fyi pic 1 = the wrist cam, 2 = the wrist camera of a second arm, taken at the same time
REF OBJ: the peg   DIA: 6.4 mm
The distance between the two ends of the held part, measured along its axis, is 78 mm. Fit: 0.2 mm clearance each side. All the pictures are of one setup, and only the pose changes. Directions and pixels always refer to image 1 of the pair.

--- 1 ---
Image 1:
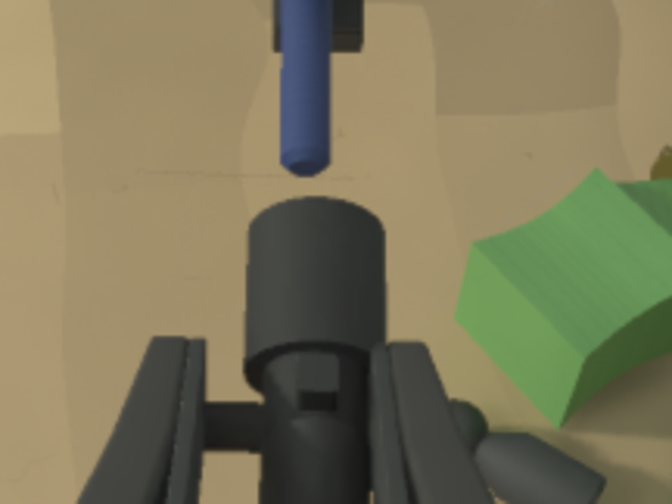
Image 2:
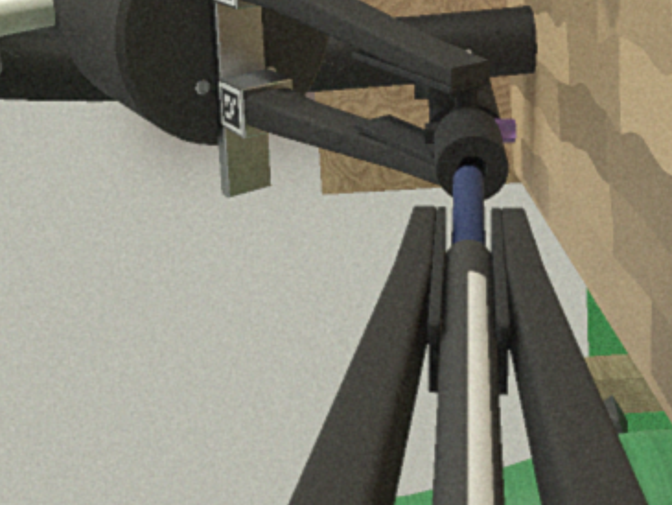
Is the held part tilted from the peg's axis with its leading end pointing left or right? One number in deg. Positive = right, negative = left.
0

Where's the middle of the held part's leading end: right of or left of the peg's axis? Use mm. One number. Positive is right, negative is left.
1.3

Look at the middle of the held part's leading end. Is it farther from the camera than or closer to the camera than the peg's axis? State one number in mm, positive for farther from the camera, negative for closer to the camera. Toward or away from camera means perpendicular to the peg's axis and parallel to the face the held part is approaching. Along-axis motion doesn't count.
0.9

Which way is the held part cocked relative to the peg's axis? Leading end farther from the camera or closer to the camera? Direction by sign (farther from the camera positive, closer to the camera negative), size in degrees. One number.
3

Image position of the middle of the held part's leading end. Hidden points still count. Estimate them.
(316, 232)

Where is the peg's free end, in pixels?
(305, 168)

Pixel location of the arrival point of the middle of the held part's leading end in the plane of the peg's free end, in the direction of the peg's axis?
(316, 172)

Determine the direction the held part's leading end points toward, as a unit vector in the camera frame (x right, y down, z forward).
[0.06, -0.82, 0.57]

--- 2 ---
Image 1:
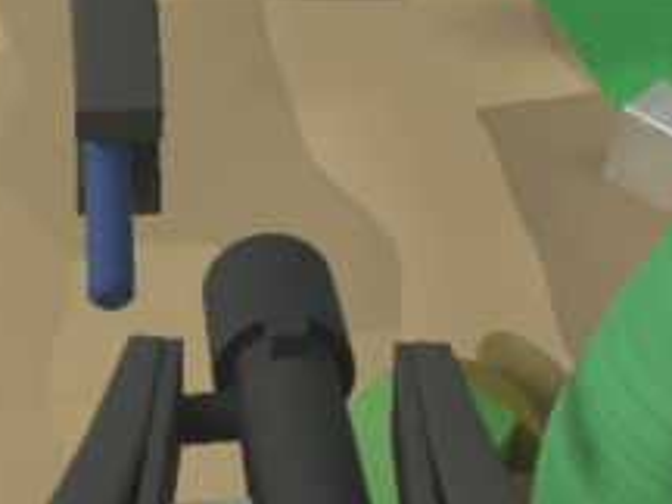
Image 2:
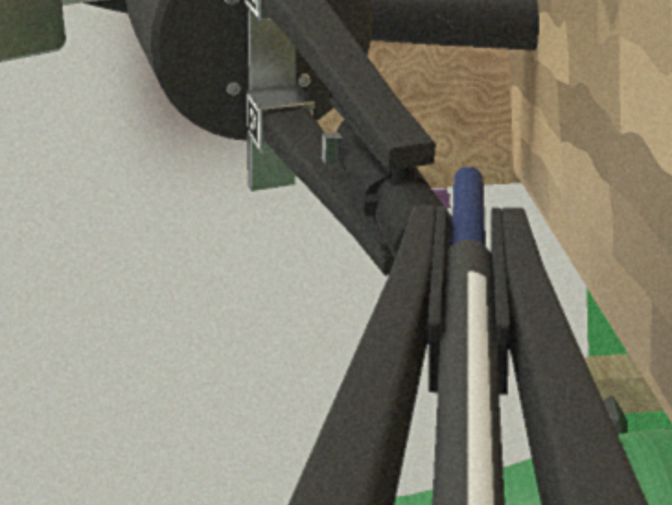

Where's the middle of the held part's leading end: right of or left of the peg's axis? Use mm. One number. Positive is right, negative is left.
19.9

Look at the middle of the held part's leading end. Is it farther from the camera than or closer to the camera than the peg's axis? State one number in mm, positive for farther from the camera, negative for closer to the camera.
-7.0

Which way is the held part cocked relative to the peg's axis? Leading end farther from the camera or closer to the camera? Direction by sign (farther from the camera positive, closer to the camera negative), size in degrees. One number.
18

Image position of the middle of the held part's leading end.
(267, 289)

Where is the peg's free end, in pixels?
(111, 300)

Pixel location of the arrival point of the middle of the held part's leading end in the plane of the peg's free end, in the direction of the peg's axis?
(263, 253)

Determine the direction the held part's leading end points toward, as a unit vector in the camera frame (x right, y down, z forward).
[-0.04, -0.44, 0.89]

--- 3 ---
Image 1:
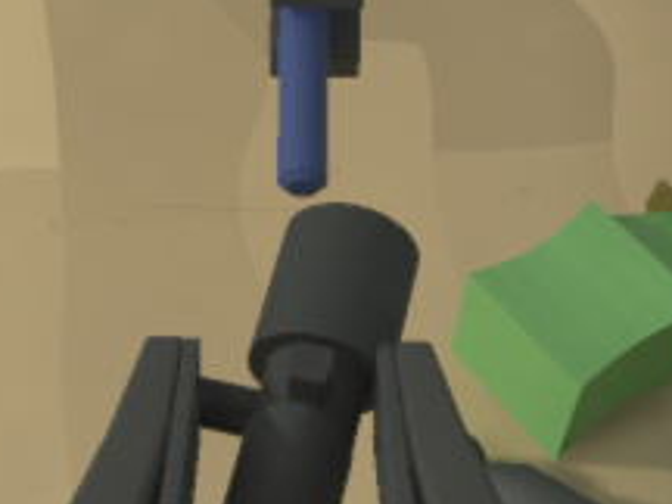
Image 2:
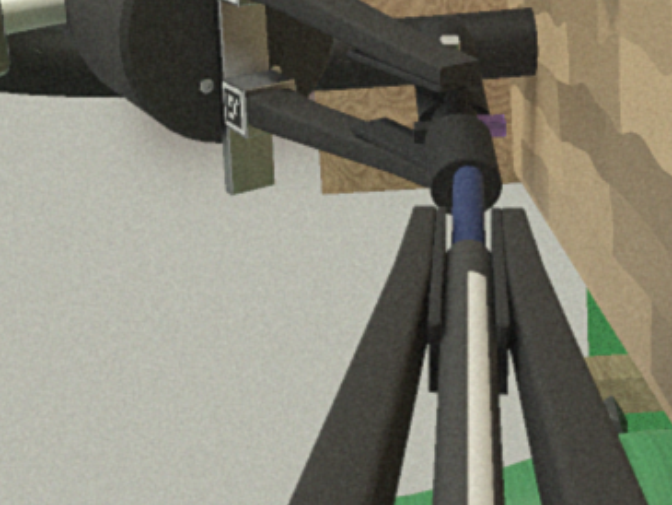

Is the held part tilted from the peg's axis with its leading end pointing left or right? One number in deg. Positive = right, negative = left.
13

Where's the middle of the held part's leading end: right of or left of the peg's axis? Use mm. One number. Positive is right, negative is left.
6.0

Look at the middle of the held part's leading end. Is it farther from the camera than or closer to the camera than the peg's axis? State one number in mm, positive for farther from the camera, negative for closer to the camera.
-0.3

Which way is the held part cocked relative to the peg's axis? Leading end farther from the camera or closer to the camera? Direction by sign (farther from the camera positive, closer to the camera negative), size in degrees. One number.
7

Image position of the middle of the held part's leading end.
(352, 244)

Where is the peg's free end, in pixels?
(302, 188)

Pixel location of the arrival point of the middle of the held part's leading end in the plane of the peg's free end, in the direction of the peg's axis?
(351, 187)

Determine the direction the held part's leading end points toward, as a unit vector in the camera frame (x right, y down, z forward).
[0.28, -0.74, 0.61]

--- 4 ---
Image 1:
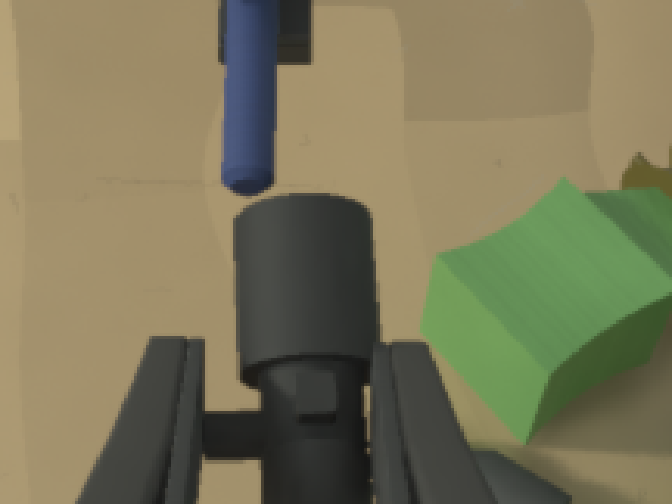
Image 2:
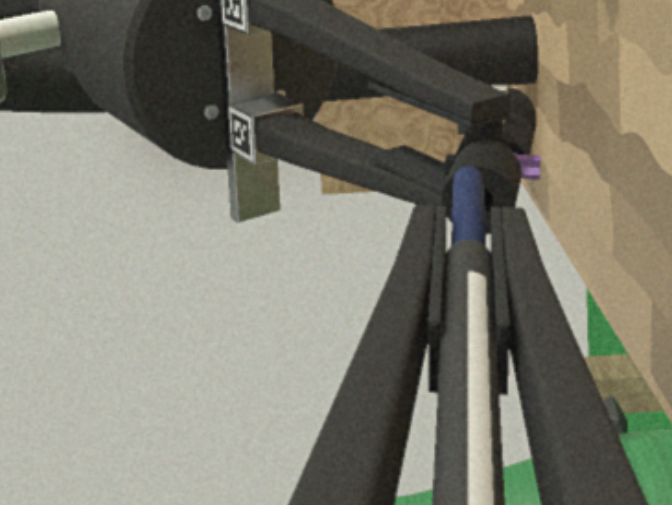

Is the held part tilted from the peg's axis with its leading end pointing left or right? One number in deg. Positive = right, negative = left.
-3

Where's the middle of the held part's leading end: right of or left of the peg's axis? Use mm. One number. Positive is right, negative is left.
6.5

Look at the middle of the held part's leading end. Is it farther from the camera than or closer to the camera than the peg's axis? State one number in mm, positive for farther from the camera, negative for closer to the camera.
2.1

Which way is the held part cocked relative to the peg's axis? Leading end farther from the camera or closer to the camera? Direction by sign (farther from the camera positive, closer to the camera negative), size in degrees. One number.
-7

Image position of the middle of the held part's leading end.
(302, 219)

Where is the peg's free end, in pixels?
(247, 188)

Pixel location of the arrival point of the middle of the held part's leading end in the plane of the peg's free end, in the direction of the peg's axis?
(302, 198)

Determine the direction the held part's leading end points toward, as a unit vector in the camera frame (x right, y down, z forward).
[-0.01, -0.91, 0.42]

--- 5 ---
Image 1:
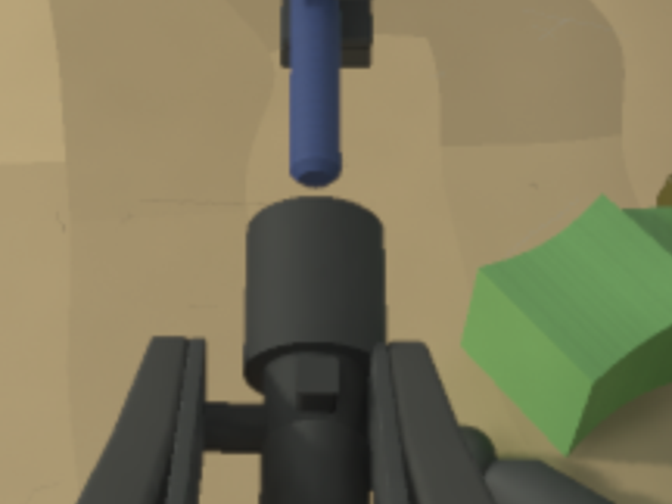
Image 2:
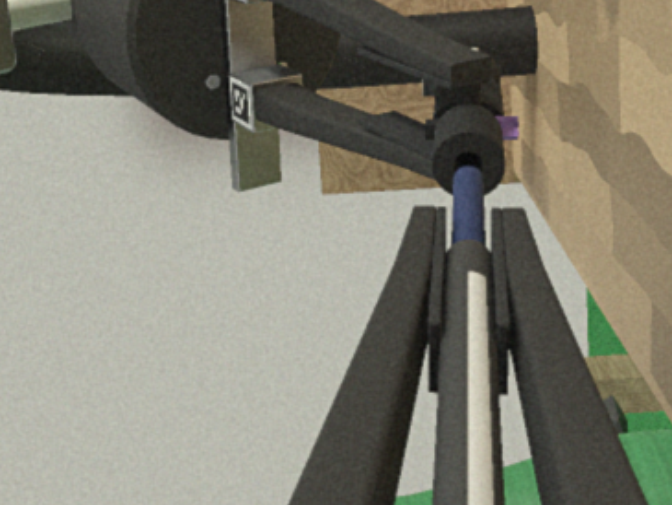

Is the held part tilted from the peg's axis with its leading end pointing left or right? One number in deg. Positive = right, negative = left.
0

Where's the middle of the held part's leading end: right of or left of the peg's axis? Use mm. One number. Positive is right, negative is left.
0.0

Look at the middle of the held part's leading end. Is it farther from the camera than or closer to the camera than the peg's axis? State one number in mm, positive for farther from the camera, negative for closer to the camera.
0.0

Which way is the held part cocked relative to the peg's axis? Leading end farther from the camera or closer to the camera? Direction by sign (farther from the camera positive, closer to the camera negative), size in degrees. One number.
0

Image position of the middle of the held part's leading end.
(315, 231)

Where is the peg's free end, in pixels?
(315, 179)

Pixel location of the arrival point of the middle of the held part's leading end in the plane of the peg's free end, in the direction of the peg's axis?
(315, 179)

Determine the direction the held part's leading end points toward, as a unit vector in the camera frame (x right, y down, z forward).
[0.06, -0.83, 0.56]

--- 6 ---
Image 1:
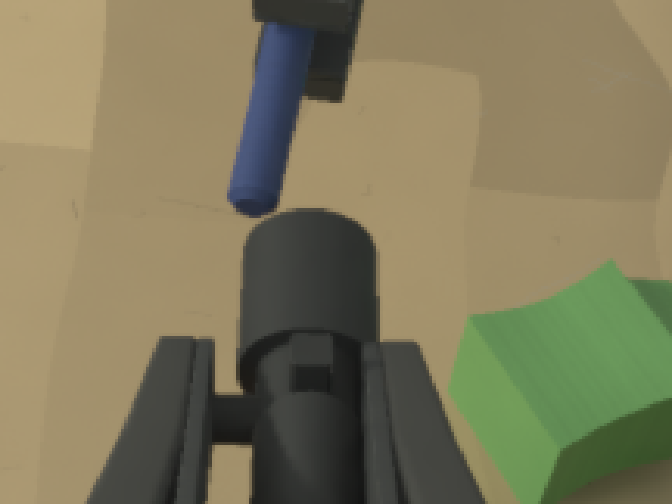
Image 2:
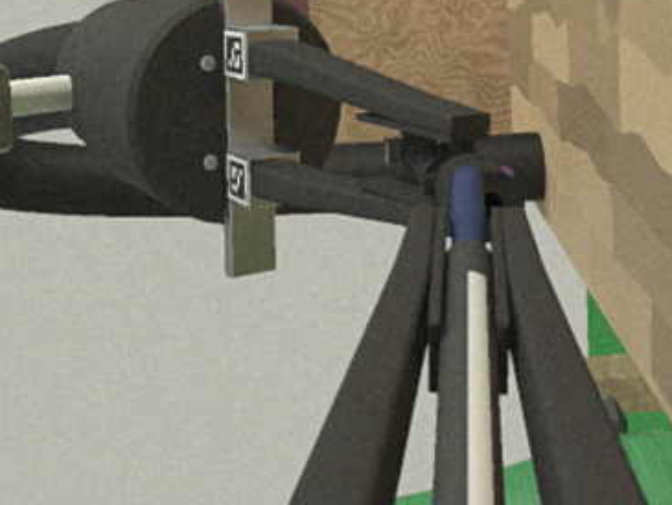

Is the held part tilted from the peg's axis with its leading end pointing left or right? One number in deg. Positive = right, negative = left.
-7

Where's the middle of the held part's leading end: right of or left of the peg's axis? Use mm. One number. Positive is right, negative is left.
8.1

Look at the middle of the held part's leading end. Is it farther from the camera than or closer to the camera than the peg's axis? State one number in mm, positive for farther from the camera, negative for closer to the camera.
3.8

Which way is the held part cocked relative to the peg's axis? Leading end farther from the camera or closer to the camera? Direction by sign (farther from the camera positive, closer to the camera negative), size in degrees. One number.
14

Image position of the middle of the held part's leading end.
(309, 254)

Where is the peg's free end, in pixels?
(251, 208)

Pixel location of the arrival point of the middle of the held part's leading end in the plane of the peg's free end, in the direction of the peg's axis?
(312, 238)

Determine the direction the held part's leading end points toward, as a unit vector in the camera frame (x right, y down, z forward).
[0.08, -0.67, 0.73]
